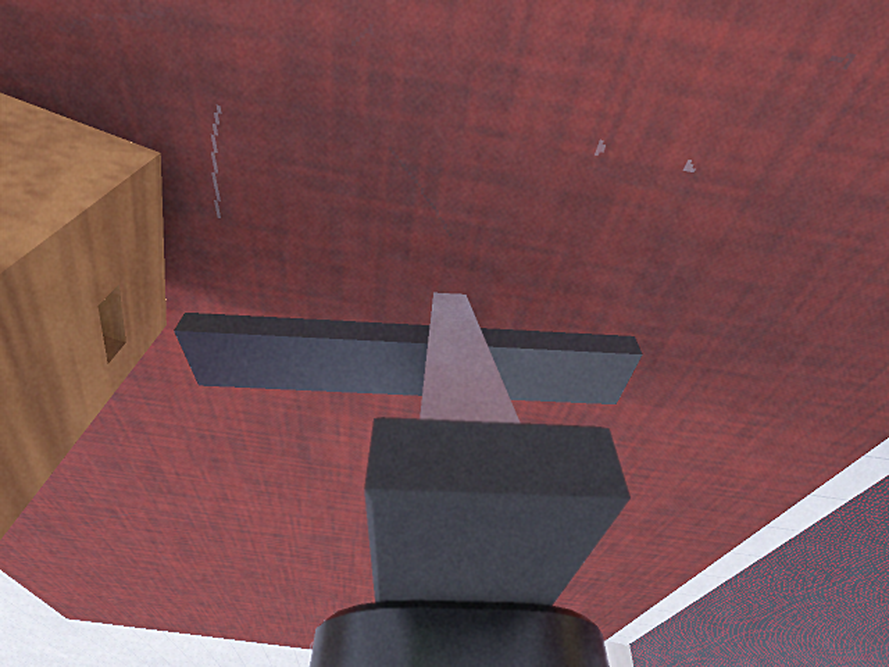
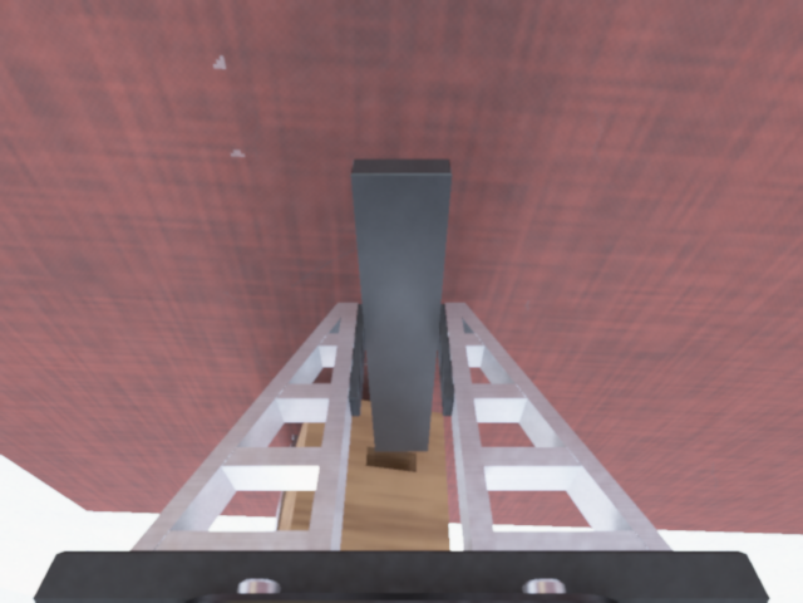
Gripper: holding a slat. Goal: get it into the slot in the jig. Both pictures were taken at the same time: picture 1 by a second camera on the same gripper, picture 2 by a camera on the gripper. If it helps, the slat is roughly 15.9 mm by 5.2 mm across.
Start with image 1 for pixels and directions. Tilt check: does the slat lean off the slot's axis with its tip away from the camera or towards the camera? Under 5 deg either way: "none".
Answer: away
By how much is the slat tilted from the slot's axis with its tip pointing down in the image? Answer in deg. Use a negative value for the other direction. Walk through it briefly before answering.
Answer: Tip at [191, 350]
50 mm back along its center line: [437, 362]
If it were straight, that would be at [422, 419]
The difference has a component of 56.4 px up in the image
At about 4.67 px/mm, that's 56.4 / 4.67 = 12.1 mm
Its back end leans asin(12.1 / 50) = 14° that way, so its tip points down in the image
=> 14
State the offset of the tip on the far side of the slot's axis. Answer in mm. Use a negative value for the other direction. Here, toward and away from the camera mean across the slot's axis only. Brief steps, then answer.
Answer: Image 1: tip at [191, 350], slot at [113, 325]
Image 2: tip at [401, 443], slot at [391, 459]
Let g be the gap along the axis, d the offset away from image 1's camera, and s the offset downward in image 1
s ≈ 0.2 mm
In image 1 it looks 13.7 mm out along the axis: 0.92 g + 0.38 d = 13.7
In image 2 it looks 5.3 mm out along the axis: 0.45 g + 0.85 d - 0.28 s = 5.3
Solving: g = 15.7 mm, d = -2.0 mm
=> -2.0
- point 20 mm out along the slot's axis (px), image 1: [215, 356]
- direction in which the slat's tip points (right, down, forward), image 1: [-1.00, -0.05, -0.05]
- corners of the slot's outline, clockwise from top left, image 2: [367, 446], [416, 453], [416, 472], [365, 465]
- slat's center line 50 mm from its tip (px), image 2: [401, 333]
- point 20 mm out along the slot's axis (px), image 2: [410, 434]
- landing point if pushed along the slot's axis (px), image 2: [387, 463]
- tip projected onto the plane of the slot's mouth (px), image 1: [108, 325]
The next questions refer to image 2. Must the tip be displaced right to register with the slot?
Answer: yes
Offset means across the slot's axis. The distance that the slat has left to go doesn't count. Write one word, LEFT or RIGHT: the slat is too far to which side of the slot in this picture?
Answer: LEFT
